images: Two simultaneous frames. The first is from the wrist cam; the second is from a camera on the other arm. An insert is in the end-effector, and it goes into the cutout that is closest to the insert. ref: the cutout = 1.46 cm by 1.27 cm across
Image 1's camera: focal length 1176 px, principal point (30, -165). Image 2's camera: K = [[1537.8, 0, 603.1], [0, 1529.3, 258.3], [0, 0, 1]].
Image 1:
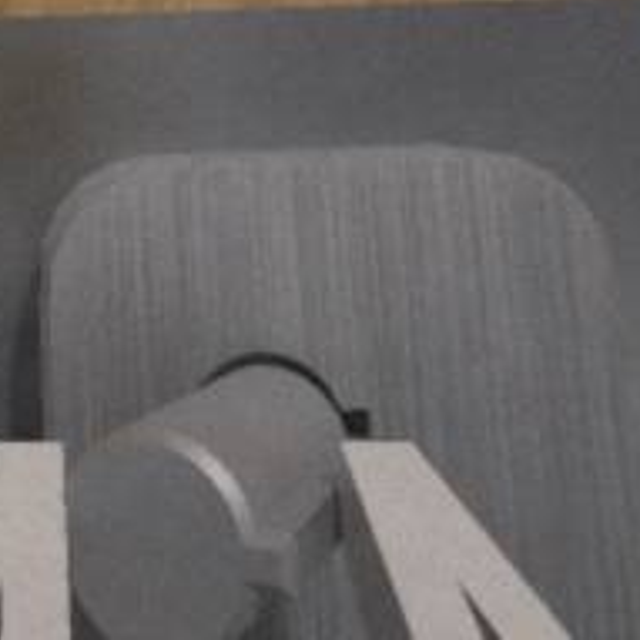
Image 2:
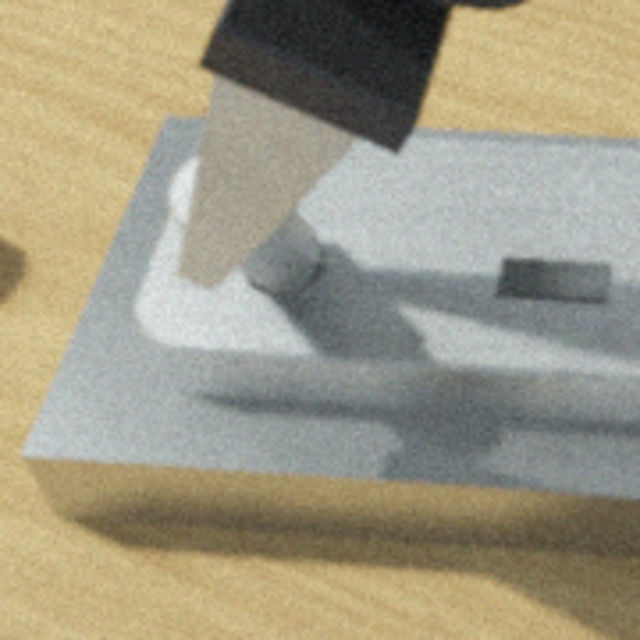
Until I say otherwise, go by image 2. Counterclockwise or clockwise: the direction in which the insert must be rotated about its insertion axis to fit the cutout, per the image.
counterclockwise

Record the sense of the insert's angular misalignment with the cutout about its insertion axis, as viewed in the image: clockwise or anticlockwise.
clockwise

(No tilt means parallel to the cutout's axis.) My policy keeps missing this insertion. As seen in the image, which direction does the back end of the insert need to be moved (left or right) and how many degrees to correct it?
Right, 15 degrees

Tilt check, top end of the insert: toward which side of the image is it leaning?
Left

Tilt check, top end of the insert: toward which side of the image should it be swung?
Right

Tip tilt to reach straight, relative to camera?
21° toward the camera.
